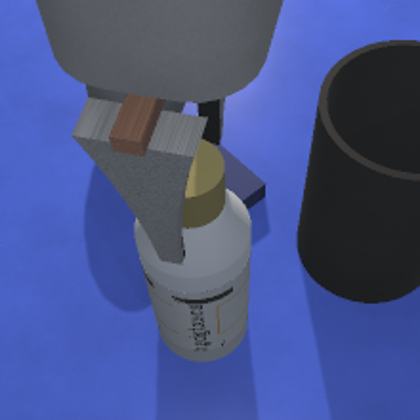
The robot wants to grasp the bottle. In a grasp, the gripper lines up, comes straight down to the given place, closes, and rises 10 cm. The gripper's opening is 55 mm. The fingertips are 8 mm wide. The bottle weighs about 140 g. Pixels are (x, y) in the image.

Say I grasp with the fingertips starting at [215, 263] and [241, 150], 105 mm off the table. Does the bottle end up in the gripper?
No
